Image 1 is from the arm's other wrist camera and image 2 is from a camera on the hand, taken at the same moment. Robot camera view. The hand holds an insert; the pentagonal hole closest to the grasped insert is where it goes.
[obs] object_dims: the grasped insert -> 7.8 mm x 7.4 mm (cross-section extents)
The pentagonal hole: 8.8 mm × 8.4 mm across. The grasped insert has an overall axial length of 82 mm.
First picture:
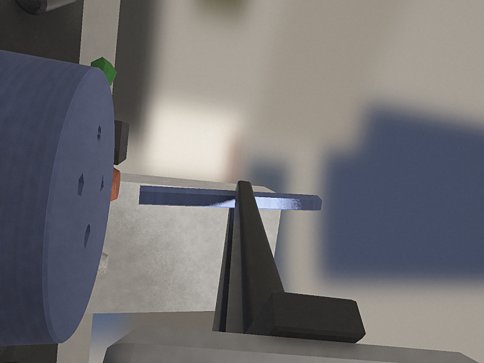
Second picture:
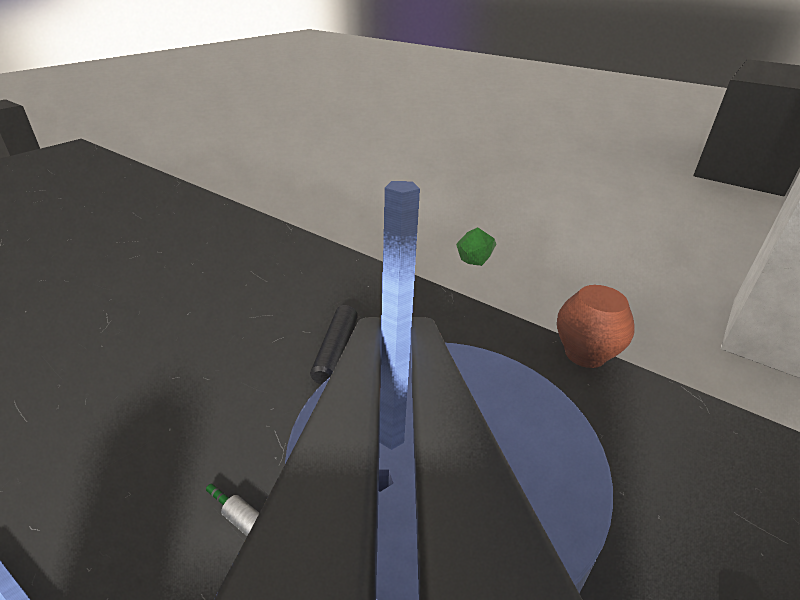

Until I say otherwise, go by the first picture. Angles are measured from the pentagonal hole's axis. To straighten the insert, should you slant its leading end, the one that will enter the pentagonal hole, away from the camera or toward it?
away

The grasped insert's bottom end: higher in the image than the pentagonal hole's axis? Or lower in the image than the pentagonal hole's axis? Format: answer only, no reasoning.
Lower

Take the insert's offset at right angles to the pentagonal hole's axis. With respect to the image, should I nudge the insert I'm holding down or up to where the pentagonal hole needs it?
up

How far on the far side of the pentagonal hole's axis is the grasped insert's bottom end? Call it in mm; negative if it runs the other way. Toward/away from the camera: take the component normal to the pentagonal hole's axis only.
2.6

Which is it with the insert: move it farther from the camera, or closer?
Move it closer to the camera, 2.6 mm.
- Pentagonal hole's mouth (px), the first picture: (80, 185)
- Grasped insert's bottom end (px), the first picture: (139, 195)
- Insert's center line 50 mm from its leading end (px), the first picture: (257, 200)
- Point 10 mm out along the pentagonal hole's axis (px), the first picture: (110, 187)
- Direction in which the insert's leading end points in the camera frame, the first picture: [-0.94, -0.07, -0.32]
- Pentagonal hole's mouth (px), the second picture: (380, 479)
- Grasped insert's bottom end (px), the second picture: (391, 439)
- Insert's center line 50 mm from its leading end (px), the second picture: (397, 304)
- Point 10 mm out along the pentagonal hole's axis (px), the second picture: (380, 460)
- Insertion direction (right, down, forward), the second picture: [-0.02, 0.82, 0.58]
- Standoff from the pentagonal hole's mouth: 20.5 mm
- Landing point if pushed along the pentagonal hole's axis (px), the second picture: (390, 478)
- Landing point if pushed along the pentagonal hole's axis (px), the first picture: (81, 190)
